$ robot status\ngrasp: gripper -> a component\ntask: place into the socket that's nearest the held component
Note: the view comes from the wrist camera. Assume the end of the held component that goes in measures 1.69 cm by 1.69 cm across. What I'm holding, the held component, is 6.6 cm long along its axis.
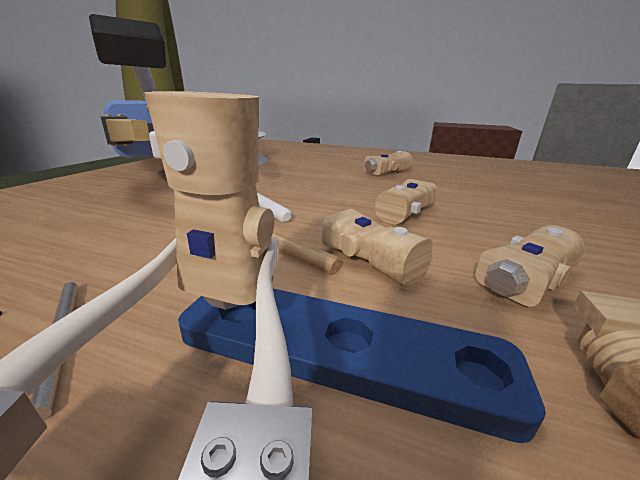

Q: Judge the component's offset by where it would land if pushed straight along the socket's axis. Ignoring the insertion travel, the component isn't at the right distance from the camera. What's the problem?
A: It's too close to the camera.

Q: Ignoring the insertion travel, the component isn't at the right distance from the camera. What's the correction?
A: Move it farther from the camera.

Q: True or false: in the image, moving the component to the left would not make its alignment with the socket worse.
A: False

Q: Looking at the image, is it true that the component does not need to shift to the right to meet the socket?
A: No

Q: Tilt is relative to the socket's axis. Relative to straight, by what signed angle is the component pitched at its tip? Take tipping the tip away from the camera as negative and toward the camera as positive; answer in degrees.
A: -2°

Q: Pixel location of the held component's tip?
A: (229, 296)

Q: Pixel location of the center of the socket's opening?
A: (241, 307)

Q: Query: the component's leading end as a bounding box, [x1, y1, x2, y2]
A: [209, 285, 247, 308]

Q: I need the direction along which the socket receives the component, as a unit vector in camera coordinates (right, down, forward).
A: [-0.03, 0.90, 0.44]

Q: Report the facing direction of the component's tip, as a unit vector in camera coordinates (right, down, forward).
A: [-0.05, 0.88, 0.47]

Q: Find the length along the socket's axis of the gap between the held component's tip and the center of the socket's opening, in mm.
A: 14

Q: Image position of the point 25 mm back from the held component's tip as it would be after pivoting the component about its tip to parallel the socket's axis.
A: (220, 233)

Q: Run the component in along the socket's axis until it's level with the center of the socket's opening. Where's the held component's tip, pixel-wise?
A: (232, 326)

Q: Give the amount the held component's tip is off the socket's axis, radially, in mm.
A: 11
